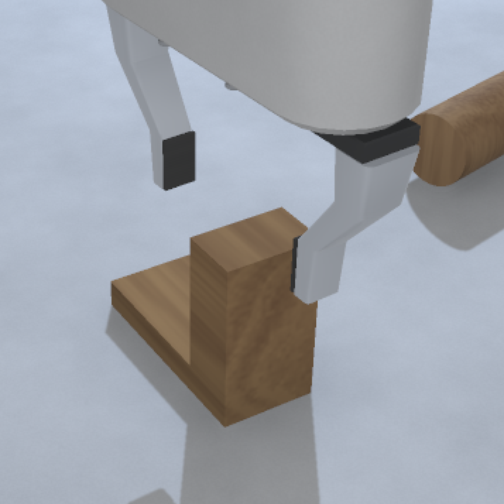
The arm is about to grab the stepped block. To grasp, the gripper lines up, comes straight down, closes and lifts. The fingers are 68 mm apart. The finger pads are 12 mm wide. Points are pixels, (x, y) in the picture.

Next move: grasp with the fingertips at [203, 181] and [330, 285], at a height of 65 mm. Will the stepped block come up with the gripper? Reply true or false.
false
